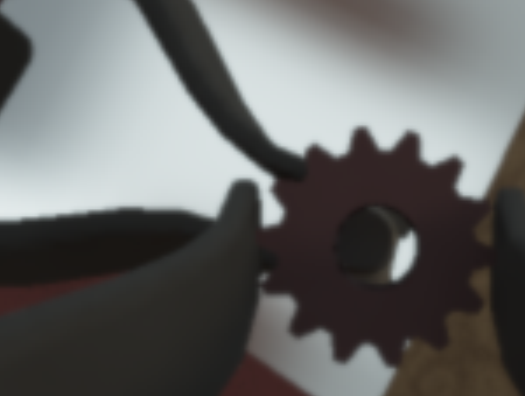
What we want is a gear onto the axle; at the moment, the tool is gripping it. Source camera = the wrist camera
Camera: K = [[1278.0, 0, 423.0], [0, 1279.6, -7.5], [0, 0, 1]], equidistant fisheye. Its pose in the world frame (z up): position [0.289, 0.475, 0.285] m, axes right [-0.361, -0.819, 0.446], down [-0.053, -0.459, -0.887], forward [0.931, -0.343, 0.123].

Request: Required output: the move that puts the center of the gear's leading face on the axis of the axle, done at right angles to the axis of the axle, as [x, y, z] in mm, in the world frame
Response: [1.0, 1.9, 0.4]
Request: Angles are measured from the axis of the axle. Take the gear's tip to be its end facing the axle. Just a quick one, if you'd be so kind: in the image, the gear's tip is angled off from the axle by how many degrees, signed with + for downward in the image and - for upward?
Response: -8.1°
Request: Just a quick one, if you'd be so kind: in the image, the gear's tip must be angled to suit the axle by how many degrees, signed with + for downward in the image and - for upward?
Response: +8.1°
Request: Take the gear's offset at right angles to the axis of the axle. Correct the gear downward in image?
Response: No
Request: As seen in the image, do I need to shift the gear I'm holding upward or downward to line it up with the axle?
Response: upward
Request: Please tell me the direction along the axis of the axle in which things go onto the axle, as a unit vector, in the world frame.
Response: [0.88, -0.43, -0.19]
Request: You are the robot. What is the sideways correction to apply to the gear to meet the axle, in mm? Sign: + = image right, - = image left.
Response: -1.7 mm
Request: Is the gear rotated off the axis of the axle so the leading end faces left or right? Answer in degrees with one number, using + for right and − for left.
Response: 0.7
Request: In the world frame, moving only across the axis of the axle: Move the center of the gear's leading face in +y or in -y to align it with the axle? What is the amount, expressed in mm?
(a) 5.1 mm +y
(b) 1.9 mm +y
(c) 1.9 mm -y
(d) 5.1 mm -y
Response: b
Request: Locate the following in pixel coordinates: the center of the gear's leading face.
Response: [376, 245]
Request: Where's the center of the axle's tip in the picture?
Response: [362, 238]
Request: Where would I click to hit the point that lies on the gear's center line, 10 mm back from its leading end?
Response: [376, 246]
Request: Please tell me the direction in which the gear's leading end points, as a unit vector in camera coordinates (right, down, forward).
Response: [-0.04, 0.19, 0.98]
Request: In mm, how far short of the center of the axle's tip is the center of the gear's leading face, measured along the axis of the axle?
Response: Unclear when looking along the axis: probably 0 to 6 mm. A side view would settle it.
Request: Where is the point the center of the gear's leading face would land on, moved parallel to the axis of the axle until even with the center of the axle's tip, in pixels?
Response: [376, 249]
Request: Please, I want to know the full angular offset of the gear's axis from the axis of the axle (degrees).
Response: 8.1
